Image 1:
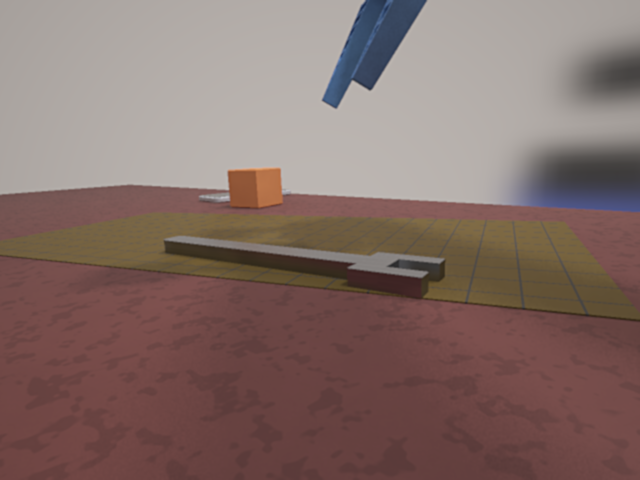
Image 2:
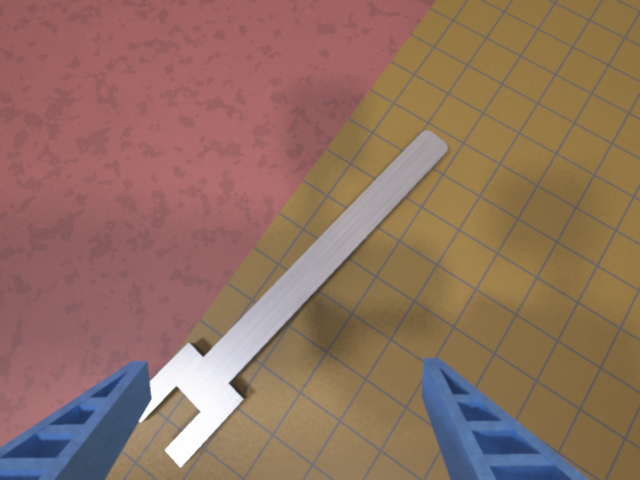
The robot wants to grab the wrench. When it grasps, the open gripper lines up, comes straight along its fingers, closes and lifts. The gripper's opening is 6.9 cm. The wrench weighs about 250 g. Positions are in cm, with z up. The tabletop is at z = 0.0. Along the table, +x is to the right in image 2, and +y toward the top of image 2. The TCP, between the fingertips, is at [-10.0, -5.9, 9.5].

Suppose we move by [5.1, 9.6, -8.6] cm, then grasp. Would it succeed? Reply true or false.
false

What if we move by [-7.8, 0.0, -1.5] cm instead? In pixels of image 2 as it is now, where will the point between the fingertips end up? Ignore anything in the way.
[19, 377]

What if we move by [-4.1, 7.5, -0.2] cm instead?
[156, 120]

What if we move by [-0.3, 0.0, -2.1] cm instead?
[281, 376]

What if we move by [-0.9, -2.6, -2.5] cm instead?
[261, 470]

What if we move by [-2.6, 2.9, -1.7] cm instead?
[208, 277]
